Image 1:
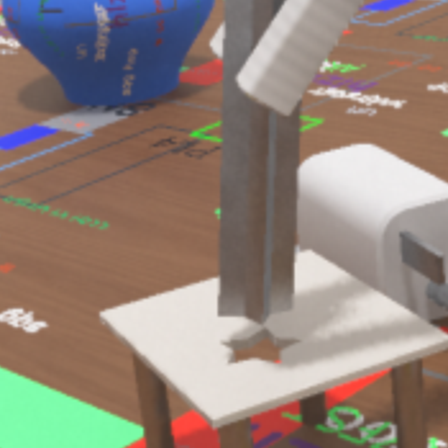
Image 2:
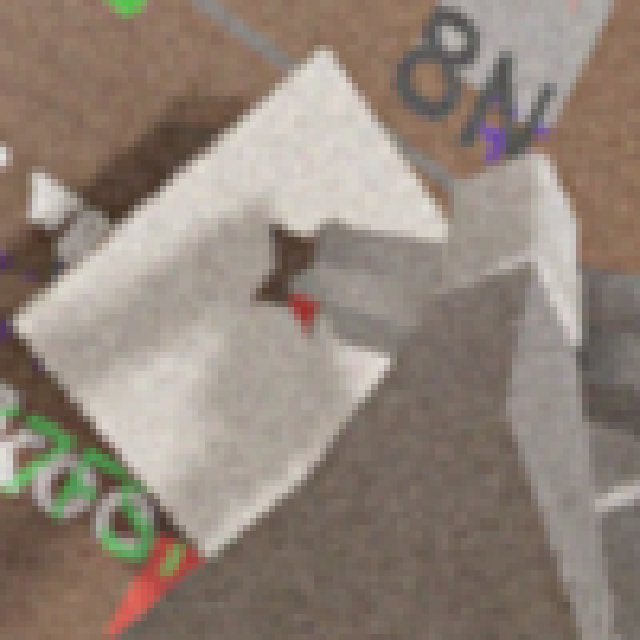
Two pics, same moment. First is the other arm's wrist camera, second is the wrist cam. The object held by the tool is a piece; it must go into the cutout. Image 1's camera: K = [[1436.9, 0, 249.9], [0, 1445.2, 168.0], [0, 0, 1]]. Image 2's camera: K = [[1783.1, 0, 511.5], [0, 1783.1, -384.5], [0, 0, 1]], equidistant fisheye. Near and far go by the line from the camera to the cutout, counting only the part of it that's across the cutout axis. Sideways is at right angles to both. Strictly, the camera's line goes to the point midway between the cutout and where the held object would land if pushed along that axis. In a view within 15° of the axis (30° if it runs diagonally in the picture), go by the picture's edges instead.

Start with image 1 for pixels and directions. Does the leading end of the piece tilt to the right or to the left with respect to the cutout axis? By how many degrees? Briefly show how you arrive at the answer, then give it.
Leading end at (252, 307)
30 mm back along its center line: (258, 122)
If it were straight, that would be at (230, 121)
The difference has a component of 27.0 px to the right
At about 6.82 px/mm, that's 27.0 / 6.82 = 4.0 mm
Its rear end leans asin(4.0 / 30) = 8° that way, so its leading end points to the left
Answer: 8° left
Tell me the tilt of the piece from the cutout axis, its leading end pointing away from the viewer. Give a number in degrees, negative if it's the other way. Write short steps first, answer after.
Leading end at (252, 307)
30 mm back along its center line: (258, 122)
If it were straight, that would be at (230, 121)
The difference has a component of 2.5 px toward the viewer
At about 2.0 px/mm, that's 2.5 / 2.0 = 1.2 mm
Its rear end leans asin(1.2 / 30) = 2° that way, so its leading end points away from the viewer
Answer: 2
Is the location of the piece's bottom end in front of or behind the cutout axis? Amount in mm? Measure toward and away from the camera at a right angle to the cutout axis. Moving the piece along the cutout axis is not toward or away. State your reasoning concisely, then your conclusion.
Image 1: leading end at (252, 307), cutout at (258, 347)
Image 2: leading end at (346, 277), cutout at (308, 273)
Let g be the gap along the axis, d the offset away from image 1's camera, and s the offset to the right in image 1
s ≈ -0.2 mm
In image 1 it looks 6.1 mm out along the axis: 0.9 g + 0.44 d = 6.1
In image 2 it looks -0.4 mm across the axis (down is positive): 0.88 d + 0.47 s = -0.4
Solving: g = 6.9 mm, d = -0.3 mm
Answer: 0.3 mm in front
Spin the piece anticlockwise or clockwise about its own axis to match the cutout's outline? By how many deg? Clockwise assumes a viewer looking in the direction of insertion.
13° anticlockwise
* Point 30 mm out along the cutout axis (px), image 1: (237, 164)
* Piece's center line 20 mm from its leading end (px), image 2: (441, 301)
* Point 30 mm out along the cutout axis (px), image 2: (490, 309)
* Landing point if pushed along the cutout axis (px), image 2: (309, 269)
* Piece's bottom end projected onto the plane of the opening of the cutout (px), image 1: (257, 348)
